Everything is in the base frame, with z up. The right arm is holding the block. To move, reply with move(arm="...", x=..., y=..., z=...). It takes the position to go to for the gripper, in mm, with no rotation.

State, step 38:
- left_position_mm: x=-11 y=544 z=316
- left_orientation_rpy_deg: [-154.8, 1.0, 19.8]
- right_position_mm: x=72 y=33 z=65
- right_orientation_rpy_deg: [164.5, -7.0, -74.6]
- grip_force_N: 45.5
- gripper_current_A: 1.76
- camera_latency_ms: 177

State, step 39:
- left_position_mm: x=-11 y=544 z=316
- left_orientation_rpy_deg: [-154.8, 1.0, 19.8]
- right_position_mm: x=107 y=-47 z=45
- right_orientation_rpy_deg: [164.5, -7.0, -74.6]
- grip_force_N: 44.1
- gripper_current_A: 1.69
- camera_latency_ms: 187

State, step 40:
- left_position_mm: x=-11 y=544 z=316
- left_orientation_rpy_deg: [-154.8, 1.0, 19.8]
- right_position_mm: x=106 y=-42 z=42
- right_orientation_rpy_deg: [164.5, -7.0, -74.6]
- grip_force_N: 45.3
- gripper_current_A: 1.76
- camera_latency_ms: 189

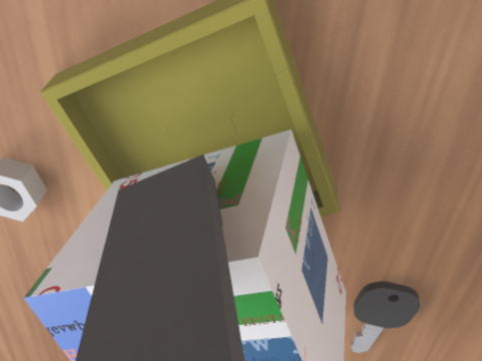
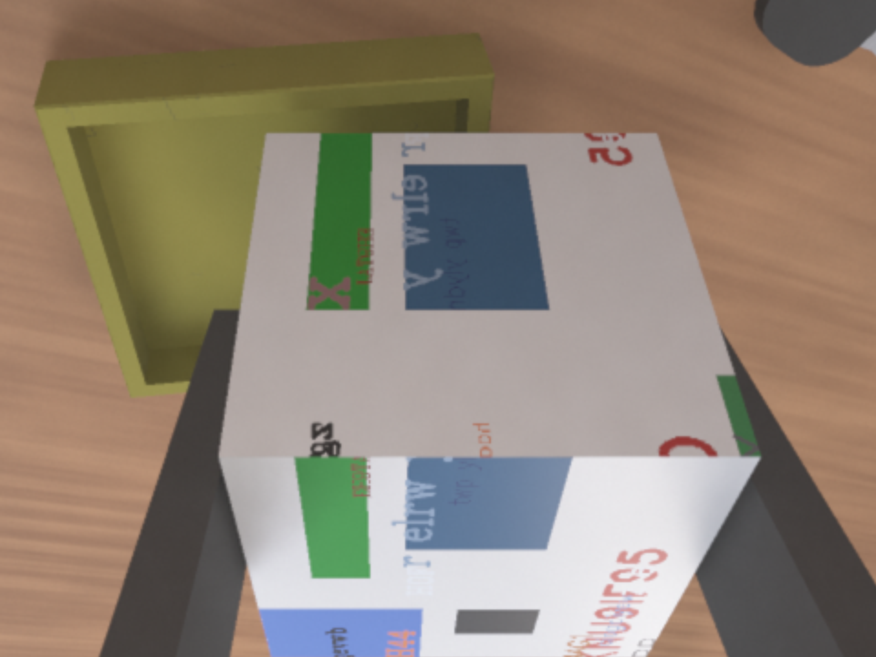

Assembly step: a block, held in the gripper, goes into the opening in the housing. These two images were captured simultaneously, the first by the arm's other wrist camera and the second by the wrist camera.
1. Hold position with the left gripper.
move(arm="left", x=-11, y=544, z=316)
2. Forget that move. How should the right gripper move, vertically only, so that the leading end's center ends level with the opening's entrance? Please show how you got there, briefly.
Now at x=106 y=-42 z=42
Move by x=0 y=0 z=-7
x: 106 + 0 = 106
y: -42 + 0 = -42
z: 42 - 7 = 35
=> move(arm="right", x=106, y=-42, z=35)
